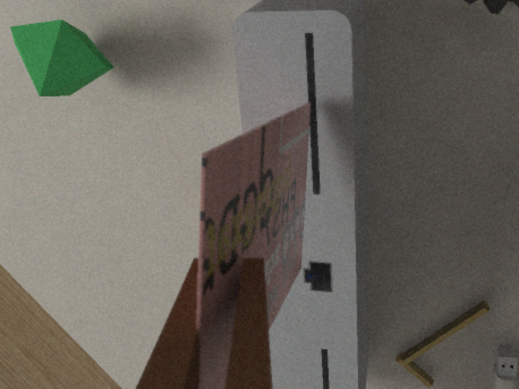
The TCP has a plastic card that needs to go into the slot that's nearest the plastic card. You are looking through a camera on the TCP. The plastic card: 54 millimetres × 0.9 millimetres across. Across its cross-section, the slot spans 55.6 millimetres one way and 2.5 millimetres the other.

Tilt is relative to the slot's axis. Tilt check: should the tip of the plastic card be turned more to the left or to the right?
left
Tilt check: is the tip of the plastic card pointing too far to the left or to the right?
right
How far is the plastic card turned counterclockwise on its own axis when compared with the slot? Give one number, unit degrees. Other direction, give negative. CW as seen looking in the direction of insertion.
-3
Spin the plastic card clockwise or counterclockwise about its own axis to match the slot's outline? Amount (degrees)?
Counterclockwise, 3°
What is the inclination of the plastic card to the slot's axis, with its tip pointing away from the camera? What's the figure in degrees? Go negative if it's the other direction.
+14
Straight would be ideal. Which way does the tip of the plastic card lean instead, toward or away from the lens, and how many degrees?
Away from the lens, 14°
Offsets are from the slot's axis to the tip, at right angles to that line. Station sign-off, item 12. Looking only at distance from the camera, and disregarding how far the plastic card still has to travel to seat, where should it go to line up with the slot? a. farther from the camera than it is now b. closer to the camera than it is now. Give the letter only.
b
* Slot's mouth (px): [313, 118]
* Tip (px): [304, 186]
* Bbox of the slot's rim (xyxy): [304, 32, 320, 194]
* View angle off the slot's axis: 25°
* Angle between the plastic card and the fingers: 18°
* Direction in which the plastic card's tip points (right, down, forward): [0.23, -0.11, 0.97]
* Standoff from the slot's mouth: 9.2 mm
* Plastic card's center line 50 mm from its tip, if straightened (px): [266, 294]
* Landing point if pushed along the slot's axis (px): [309, 172]
